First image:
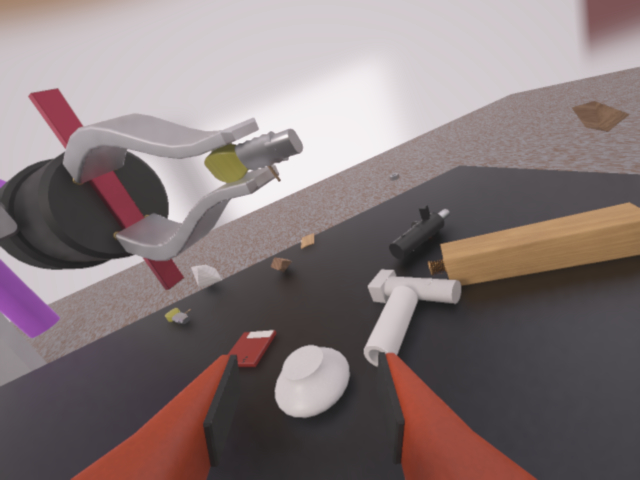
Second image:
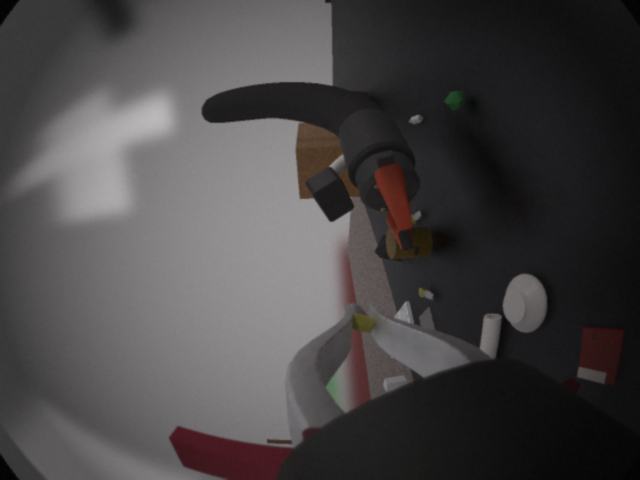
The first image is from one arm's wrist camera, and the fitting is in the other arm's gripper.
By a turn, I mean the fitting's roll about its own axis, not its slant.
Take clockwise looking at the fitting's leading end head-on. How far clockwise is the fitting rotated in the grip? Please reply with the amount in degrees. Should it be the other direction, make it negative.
-16
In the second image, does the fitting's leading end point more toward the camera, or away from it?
Away
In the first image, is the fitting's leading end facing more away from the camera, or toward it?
Toward
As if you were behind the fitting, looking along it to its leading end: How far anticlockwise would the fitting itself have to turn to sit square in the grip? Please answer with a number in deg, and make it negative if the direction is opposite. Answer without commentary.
16
